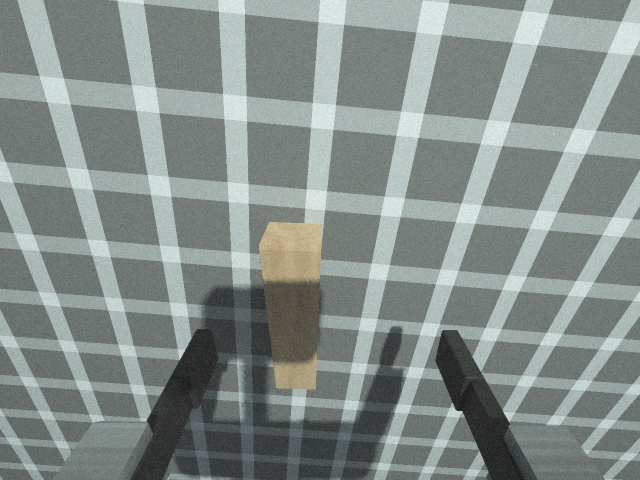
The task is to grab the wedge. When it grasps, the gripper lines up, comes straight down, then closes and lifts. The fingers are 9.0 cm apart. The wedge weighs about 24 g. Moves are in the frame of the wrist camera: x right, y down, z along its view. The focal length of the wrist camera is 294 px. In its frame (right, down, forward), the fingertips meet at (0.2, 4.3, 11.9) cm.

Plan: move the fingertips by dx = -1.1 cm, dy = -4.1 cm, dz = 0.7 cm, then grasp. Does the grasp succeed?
Yes.

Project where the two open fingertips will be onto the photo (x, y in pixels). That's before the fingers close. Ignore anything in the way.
(197, 243) and (406, 242)

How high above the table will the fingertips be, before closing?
1.8 cm

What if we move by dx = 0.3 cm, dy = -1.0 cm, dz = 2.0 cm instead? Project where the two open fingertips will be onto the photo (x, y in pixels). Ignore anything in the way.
(237, 307) and (427, 307)

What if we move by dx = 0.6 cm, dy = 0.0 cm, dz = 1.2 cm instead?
(239, 334) and (441, 335)

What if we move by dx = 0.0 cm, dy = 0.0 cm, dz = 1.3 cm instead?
(226, 334) and (426, 334)

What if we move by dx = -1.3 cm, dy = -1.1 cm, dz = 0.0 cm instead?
(184, 318) and (406, 318)

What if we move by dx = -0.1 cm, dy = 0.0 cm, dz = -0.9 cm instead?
(204, 352) and (444, 354)

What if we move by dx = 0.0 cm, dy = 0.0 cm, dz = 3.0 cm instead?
(236, 323) and (414, 324)
